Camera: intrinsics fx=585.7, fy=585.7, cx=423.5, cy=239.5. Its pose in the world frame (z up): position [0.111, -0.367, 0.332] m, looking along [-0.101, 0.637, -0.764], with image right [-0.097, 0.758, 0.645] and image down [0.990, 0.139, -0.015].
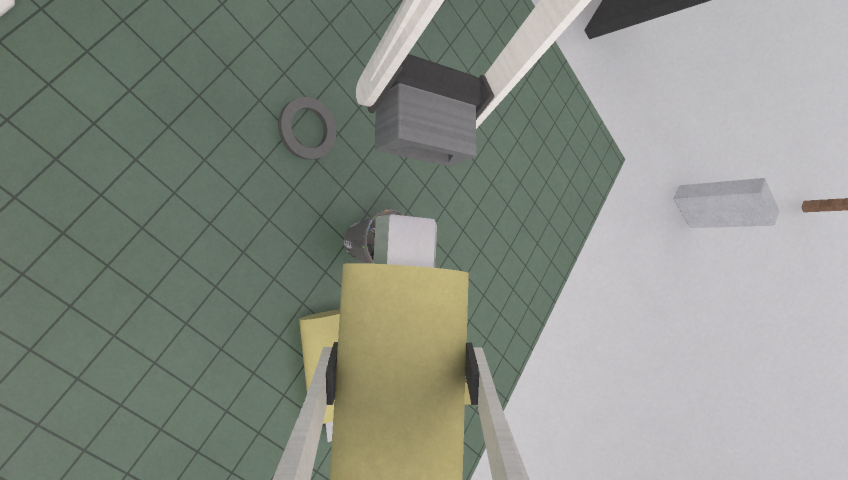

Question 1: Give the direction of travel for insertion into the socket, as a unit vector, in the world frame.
[-0.99, -0.04, -0.11]

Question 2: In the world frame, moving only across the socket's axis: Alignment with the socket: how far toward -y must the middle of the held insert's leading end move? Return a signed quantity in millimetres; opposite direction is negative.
-4

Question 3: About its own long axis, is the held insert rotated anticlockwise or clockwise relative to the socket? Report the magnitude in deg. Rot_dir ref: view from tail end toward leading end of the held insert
15° anticlockwise

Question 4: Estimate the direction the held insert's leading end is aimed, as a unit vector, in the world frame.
[-1.00, -0.01, -0.07]

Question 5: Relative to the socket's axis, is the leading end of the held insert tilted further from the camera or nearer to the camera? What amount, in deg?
1° nearer

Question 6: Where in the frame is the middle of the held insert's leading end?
(409, 218)

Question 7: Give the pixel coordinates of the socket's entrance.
(426, 153)

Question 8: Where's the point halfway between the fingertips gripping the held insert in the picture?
(403, 356)

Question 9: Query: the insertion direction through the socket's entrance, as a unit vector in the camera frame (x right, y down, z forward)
[0.00, -0.99, 0.16]

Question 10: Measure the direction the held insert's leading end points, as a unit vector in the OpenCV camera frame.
[0.04, -0.99, 0.15]

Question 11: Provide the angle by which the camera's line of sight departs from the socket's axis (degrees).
72

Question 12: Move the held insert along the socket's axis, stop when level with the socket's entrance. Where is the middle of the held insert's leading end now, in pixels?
(410, 153)
